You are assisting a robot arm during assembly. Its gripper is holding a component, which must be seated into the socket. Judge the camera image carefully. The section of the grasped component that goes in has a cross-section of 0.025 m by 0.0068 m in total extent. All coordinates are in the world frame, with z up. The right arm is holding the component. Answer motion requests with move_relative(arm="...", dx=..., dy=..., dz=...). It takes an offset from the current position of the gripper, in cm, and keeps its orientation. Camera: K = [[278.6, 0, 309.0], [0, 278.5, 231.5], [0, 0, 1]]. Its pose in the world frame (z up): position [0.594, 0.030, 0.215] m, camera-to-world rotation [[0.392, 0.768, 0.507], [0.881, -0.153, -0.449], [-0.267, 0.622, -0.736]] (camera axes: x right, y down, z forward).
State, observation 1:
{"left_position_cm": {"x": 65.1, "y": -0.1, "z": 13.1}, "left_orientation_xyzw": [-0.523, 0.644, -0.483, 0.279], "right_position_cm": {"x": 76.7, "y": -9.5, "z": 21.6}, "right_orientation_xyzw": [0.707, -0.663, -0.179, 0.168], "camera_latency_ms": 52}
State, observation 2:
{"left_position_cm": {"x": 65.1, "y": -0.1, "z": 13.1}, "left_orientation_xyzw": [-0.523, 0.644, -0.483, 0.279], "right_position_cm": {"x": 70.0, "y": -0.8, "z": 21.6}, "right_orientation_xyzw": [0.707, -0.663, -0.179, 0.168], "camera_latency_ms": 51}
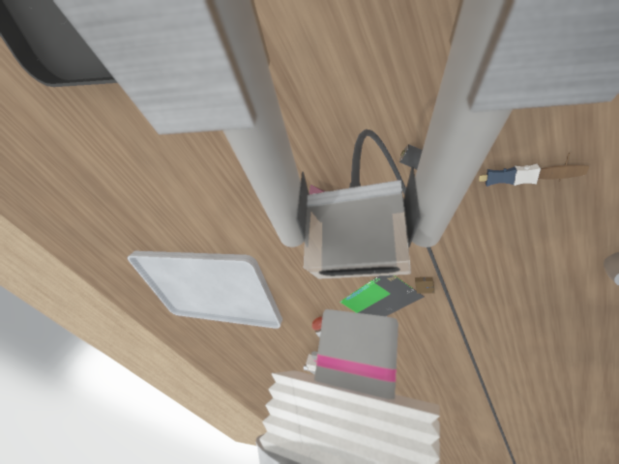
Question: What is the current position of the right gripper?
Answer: {"x": 70.0, "y": -0.8, "z": 21.6}
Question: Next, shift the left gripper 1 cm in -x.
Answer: move_relative(arm="left", dx=-1.0, dy=0.0, dz=0.0)
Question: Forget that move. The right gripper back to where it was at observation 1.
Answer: move_relative(arm="right", dx=6.7, dy=-8.7, dz=0.0)
